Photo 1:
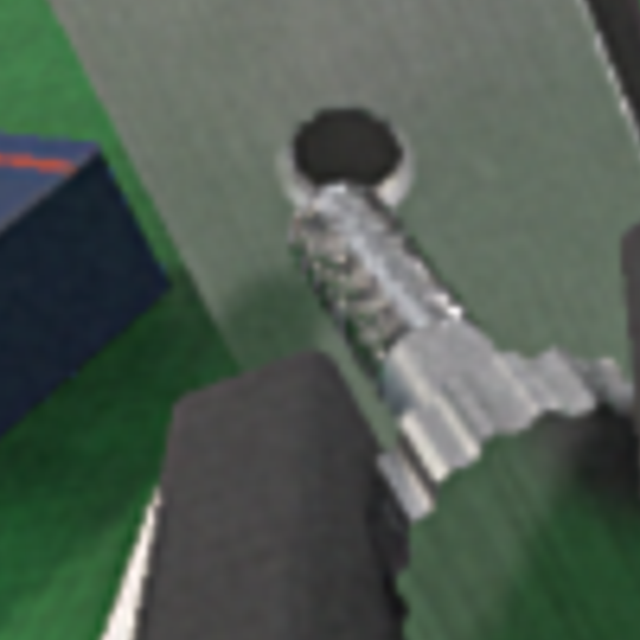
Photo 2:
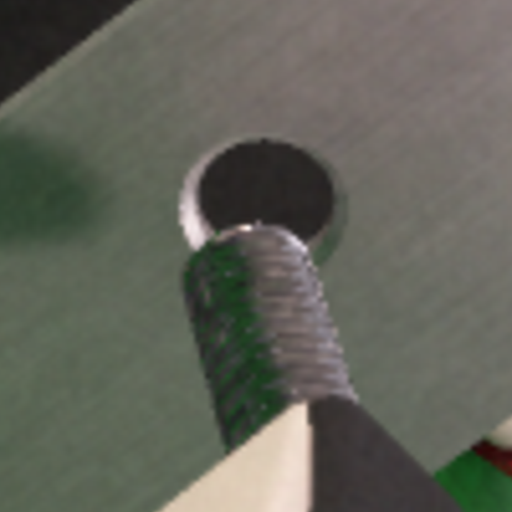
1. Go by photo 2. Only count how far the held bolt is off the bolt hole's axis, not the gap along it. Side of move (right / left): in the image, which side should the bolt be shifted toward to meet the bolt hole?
Right
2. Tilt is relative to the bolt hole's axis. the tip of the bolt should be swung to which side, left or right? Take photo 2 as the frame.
right
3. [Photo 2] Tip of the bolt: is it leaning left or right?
Left.
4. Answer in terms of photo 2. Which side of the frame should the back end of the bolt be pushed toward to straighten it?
Left
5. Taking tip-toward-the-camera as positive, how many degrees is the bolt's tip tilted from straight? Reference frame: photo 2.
13 degrees
